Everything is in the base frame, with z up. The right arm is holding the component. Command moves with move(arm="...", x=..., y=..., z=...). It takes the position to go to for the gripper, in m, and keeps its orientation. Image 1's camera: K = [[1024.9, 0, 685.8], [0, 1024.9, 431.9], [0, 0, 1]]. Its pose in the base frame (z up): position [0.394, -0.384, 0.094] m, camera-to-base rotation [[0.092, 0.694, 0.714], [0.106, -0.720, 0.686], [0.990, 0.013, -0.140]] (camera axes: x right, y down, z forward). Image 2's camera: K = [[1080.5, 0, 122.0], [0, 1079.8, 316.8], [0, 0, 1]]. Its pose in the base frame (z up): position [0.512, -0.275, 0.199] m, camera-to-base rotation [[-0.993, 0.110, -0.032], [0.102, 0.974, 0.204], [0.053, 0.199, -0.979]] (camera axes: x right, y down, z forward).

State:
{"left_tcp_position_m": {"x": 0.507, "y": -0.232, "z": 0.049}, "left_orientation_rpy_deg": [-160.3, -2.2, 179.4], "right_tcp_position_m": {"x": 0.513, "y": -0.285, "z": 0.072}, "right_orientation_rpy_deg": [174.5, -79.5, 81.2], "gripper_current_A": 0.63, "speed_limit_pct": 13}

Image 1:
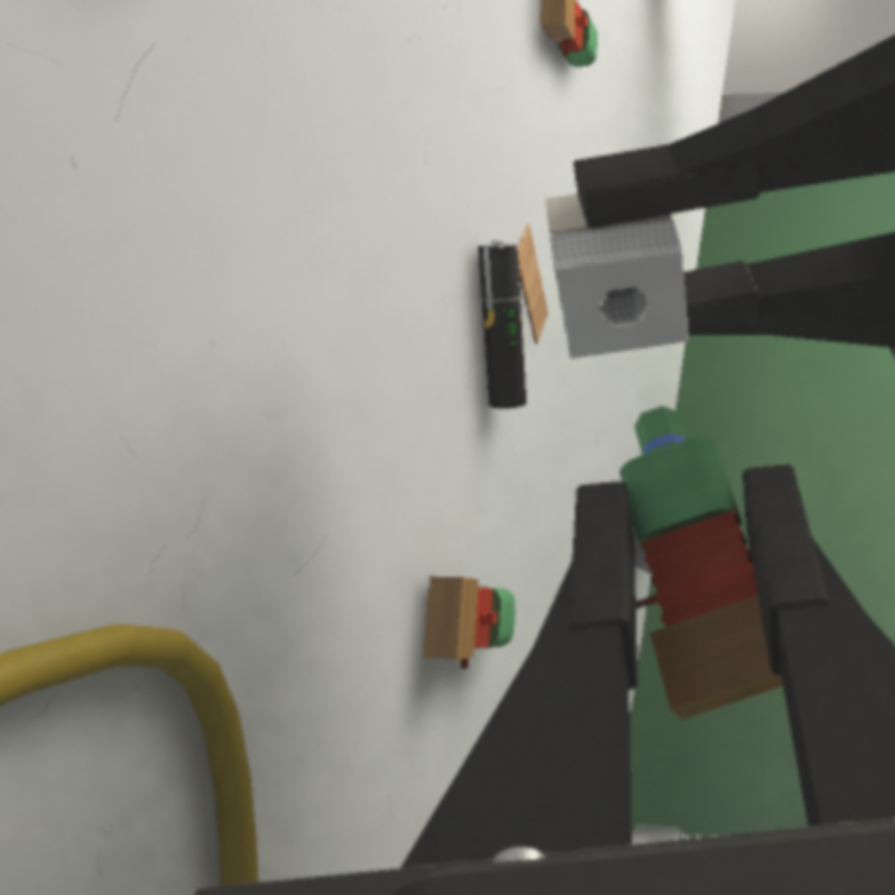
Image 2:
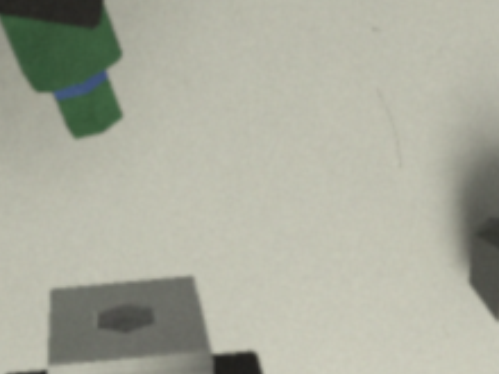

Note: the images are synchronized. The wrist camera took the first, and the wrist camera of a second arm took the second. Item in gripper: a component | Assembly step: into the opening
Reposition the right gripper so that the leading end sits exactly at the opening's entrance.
move(arm="right", x=0.512, y=-0.259, z=0.063)
